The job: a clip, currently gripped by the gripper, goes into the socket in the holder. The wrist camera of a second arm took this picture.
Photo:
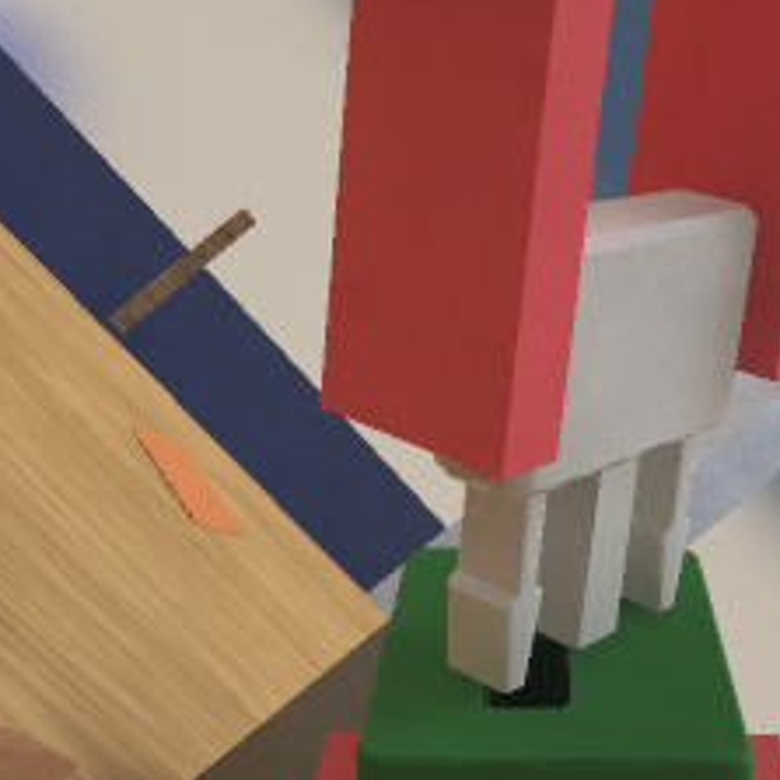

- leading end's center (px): [566, 631]
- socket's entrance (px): [527, 635]
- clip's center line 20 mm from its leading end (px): [595, 400]
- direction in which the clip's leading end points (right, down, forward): [-0.10, 0.96, 0.25]
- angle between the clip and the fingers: 0°
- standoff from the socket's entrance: 1 mm
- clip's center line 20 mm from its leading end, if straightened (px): [565, 393]
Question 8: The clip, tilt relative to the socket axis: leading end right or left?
left
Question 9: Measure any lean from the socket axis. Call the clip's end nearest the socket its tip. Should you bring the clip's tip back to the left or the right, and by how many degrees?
The right, 7°
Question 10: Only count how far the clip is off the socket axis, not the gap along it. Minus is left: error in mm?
3 mm
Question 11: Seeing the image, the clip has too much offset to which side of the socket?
The right
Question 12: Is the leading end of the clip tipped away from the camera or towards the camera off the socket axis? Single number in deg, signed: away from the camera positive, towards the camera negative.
+4
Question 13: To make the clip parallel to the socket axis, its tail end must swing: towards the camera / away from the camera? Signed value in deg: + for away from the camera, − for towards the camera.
+4
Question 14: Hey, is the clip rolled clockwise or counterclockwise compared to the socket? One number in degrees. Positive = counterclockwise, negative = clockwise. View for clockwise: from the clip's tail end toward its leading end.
-37
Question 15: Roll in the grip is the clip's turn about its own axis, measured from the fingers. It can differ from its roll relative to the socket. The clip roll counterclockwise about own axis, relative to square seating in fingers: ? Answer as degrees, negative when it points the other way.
0
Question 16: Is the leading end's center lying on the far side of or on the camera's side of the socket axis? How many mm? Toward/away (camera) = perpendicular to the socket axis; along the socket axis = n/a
1 mm to the camera's side
